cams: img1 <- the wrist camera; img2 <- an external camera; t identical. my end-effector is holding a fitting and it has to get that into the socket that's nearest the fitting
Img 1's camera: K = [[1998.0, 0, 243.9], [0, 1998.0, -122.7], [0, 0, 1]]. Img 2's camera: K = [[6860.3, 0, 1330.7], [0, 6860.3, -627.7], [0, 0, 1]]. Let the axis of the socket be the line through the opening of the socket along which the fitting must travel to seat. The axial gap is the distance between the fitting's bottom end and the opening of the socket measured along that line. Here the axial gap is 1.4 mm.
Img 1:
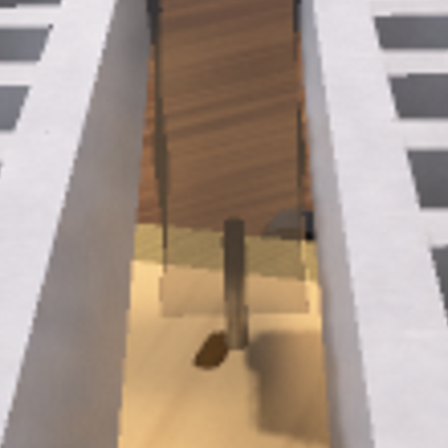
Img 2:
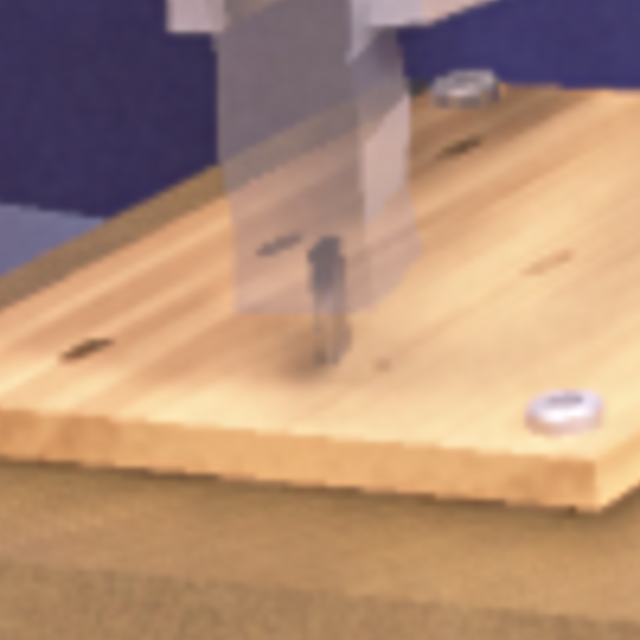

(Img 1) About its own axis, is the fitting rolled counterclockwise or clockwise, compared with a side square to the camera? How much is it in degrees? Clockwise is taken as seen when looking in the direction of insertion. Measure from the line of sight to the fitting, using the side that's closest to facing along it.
Unclear from this view: somewhere between 24° clockwise and 4° counterclockwise. I'd look again from closer, or from another side.
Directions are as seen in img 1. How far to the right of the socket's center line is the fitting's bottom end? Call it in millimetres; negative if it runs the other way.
1.7
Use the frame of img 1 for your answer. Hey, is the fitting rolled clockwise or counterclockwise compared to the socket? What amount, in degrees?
Can't tell exactly from this view: probably between 5° clockwise and 23° counterclockwise. I'd look again from closer, or from another side.
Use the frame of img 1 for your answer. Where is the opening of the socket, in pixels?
[215, 349]
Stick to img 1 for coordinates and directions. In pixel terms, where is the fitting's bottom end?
[237, 333]
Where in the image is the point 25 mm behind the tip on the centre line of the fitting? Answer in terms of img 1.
[226, 24]
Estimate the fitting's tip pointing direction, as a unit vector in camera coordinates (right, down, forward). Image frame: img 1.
[0.03, 0.96, 0.29]
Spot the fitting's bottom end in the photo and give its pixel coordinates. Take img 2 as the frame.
[335, 355]
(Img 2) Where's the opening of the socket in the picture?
[359, 372]
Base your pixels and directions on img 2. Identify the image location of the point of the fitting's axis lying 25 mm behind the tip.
[305, 27]
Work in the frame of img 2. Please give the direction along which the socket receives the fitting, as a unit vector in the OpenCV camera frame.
[0.06, 0.98, 0.17]
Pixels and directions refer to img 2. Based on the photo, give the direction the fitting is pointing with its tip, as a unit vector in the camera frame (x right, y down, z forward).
[0.06, 0.98, 0.17]
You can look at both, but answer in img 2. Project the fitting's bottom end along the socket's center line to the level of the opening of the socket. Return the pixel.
[336, 372]
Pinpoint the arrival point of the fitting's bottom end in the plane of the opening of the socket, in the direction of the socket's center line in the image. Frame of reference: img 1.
[238, 349]
